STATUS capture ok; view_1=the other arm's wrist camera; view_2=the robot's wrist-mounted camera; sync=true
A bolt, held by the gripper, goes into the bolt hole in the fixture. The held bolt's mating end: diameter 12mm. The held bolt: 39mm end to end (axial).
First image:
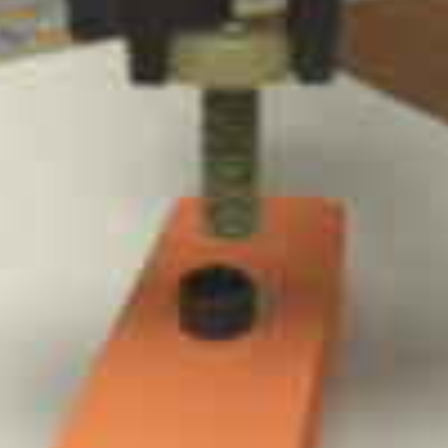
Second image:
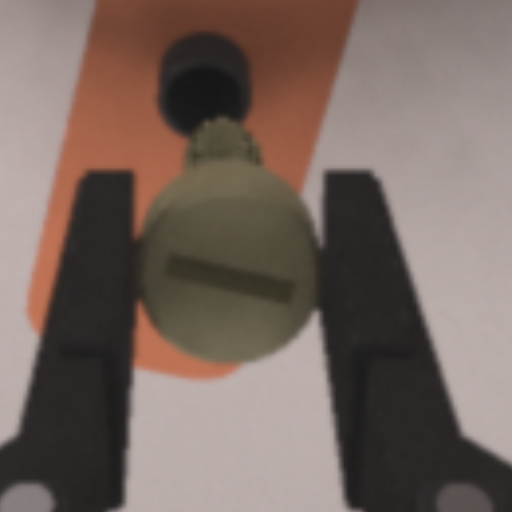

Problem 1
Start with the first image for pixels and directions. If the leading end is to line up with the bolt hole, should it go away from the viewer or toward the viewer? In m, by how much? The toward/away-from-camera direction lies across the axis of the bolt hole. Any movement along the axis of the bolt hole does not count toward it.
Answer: Away, 0.0027 m

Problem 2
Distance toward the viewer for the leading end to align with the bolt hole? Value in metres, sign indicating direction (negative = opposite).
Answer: -0.0027
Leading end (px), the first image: (231,236)
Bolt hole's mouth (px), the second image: (204,101)
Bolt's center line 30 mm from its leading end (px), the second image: (227,246)
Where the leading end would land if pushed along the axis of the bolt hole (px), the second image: (222,117)
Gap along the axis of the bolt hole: 0.0114 m
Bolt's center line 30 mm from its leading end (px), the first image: (230,80)
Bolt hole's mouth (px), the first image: (215,282)

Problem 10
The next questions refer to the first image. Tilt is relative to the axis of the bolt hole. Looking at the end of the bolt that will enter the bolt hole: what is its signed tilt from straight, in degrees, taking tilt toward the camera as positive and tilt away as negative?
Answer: 11°

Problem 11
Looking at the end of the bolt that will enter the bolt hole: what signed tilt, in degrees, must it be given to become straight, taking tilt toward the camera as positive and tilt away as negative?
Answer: -11°
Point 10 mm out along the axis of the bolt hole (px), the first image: (215,237)
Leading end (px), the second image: (222,156)
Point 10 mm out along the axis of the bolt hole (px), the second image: (203,135)
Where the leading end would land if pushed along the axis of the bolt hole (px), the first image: (231,288)

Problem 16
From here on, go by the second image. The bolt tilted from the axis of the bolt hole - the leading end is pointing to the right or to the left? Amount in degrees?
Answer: Left, 1°
